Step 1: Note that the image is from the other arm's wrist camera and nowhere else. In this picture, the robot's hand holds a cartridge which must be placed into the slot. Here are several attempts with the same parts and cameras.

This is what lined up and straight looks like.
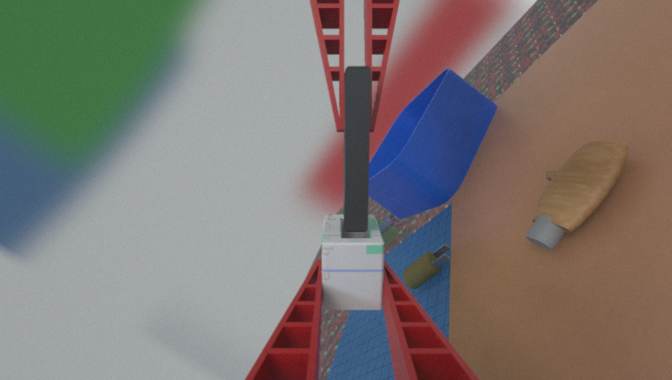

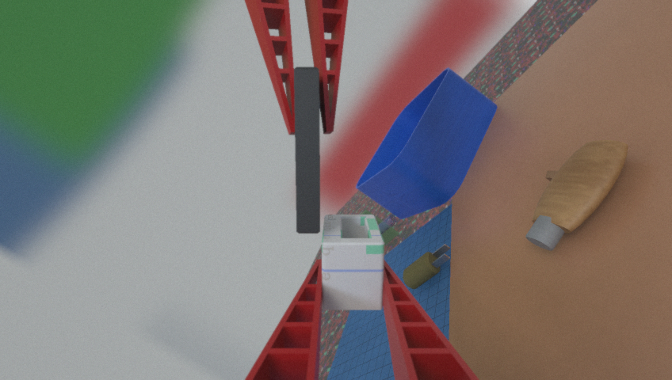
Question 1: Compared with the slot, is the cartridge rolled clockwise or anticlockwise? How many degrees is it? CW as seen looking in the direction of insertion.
2.2° anticlockwise
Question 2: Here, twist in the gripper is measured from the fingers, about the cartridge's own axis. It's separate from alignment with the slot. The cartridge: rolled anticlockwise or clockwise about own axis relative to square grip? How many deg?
17.1° clockwise
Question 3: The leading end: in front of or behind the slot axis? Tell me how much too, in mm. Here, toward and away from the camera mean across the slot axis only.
2.2 mm in front
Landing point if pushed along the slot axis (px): (309, 228)

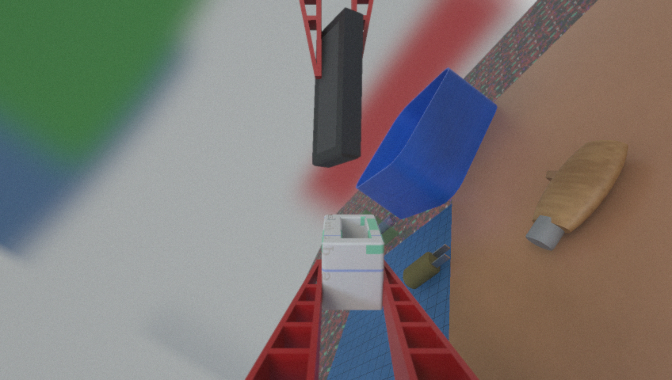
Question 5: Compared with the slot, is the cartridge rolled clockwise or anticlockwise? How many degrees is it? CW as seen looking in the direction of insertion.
29.2° anticlockwise
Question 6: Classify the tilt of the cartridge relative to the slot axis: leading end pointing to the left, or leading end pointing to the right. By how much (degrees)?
1.0° left
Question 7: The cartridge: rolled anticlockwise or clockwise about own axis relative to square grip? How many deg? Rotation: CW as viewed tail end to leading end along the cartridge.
29.6° anticlockwise
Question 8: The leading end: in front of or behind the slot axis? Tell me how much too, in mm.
3.4 mm behind
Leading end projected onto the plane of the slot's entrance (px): (335, 224)

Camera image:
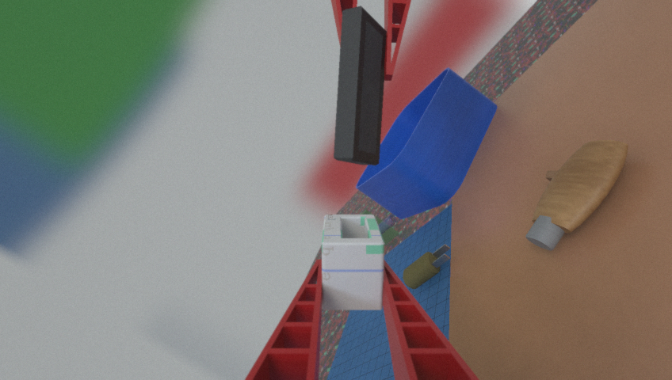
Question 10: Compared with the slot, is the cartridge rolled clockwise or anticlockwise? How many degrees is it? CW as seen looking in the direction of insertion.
31.2° clockwise
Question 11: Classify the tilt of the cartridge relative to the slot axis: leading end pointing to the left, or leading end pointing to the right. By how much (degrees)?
2.8° left
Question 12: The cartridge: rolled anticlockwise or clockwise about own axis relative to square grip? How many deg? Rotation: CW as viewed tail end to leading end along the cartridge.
31.2° clockwise
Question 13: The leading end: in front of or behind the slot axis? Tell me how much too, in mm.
10.3 mm behind
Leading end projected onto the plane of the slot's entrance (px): (356, 219)

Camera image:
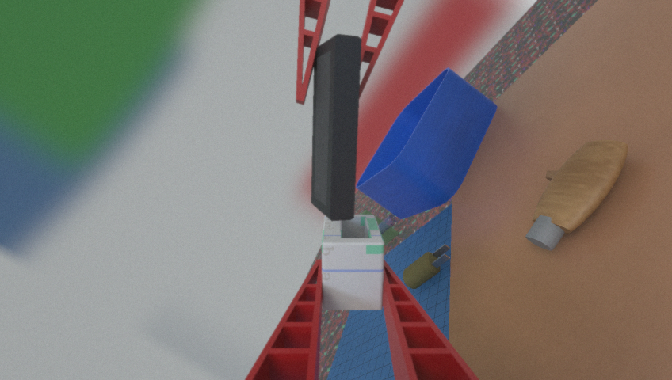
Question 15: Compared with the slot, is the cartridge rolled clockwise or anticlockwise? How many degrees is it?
18.7° anticlockwise
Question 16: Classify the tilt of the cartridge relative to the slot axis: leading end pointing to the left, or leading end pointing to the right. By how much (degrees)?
1.8° left
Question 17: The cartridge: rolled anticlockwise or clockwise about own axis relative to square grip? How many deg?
18.0° anticlockwise
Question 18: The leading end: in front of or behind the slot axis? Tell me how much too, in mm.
14.2 mm in front
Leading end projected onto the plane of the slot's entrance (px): (331, 237)

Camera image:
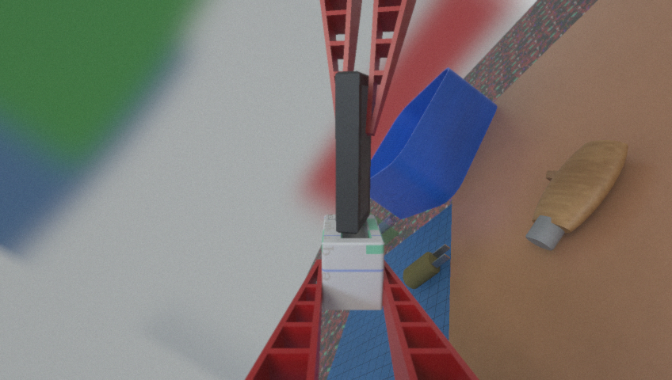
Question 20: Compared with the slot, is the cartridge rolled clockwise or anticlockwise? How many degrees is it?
15.8° clockwise
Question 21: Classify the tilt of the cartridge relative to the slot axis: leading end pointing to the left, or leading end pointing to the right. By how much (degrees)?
0.2° right
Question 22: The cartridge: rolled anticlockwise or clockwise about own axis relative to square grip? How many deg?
0.0°
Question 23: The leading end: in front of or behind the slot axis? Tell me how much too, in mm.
2.4 mm behind
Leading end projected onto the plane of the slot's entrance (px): (353, 224)

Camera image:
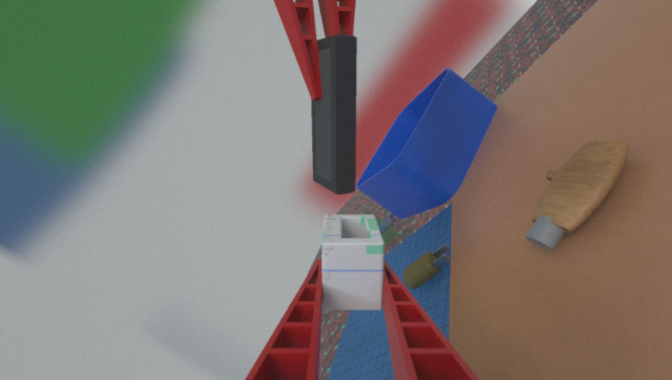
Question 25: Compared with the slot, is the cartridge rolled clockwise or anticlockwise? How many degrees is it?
25.4° anticlockwise
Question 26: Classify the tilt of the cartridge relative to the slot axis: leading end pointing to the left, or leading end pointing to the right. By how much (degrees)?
0.2° right
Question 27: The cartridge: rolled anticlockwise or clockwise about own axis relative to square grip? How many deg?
0.0°
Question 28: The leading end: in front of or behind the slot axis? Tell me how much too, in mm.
12.8 mm behind
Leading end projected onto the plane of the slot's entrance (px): (333, 218)
